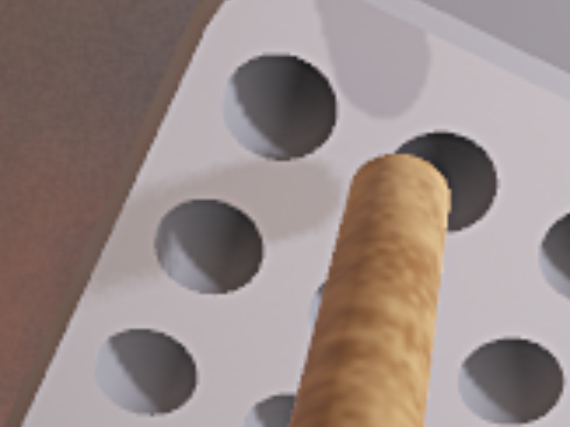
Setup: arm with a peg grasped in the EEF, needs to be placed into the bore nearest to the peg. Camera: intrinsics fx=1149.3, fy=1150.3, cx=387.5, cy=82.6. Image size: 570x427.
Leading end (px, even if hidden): (400, 190)
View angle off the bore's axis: 27°
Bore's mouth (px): (440, 183)

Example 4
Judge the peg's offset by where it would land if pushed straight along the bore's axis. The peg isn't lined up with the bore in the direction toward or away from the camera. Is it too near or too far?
Too near

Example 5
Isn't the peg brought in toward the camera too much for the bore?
Yes
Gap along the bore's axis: 5.0 mm
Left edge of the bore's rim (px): (383, 181)
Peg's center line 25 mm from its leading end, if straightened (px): (387, 356)
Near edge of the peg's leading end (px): (401, 157)
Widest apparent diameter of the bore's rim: 114 px
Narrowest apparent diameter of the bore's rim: 101 px
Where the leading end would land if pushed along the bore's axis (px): (402, 165)

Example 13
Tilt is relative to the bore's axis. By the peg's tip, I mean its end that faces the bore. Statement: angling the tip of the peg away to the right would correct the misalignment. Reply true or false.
false

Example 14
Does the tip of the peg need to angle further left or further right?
Further left

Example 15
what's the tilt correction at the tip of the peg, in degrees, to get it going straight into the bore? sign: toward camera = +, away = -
-6°

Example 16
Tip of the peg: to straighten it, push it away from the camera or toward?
Away
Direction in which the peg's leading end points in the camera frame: [0.11, -0.46, 0.88]
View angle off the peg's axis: 34°
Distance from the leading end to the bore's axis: 4.1 mm
